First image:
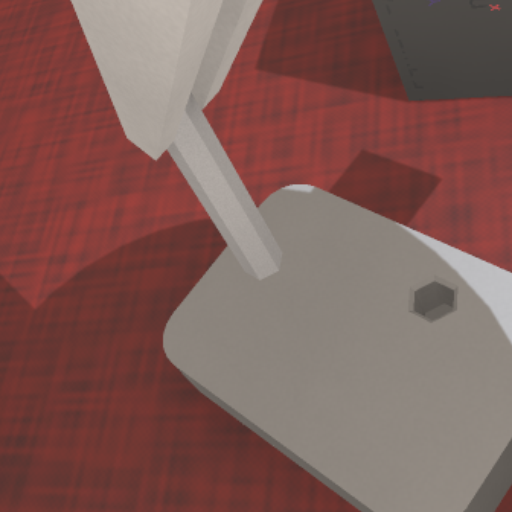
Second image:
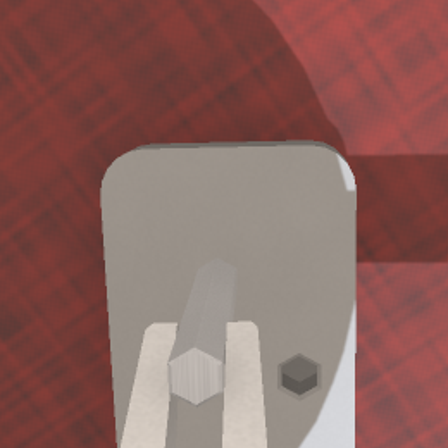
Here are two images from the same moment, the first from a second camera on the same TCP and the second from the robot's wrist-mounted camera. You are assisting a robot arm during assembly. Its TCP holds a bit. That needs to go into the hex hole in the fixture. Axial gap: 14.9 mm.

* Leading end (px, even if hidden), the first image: [264, 263]
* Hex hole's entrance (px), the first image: [432, 298]
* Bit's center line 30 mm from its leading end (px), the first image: [202, 161]
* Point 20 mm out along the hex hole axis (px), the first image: [406, 238]
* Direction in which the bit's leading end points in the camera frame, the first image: [0.40, 0.62, 0.67]
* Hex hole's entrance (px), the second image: [299, 377]
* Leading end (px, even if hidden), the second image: [217, 278]
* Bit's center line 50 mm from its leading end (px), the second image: [198, 364]
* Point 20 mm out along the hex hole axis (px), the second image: [299, 412]
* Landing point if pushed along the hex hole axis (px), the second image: [224, 262]
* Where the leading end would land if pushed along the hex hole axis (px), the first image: [291, 303]

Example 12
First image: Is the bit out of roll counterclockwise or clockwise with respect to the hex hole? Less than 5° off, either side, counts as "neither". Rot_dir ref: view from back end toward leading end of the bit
neither

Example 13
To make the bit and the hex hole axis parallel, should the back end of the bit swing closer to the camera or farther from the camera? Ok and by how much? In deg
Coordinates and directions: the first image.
Closer, 1°

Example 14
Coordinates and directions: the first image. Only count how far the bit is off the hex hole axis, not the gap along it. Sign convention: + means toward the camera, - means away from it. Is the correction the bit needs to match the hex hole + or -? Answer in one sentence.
The correction is +.
